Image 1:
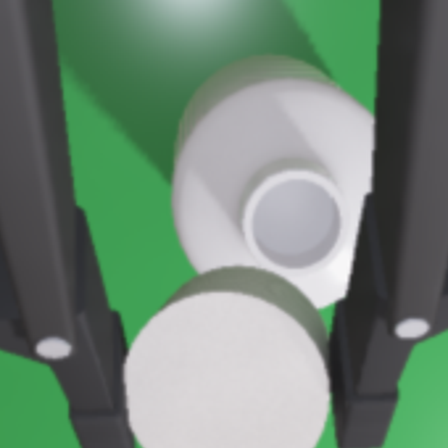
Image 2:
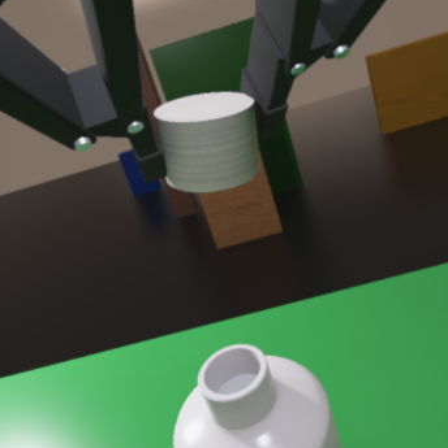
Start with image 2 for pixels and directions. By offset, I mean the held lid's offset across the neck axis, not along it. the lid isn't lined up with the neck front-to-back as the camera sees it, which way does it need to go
forward, toward the camera
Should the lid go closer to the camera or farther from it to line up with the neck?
Closer
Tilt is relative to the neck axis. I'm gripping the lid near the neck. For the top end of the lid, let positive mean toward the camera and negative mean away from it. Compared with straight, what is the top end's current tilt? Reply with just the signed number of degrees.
6
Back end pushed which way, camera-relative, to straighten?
Away from the camera.
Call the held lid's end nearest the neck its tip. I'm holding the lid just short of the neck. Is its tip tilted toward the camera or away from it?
Away from the camera.
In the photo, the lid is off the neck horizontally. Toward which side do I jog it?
The left side
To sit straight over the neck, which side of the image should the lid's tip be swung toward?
Right
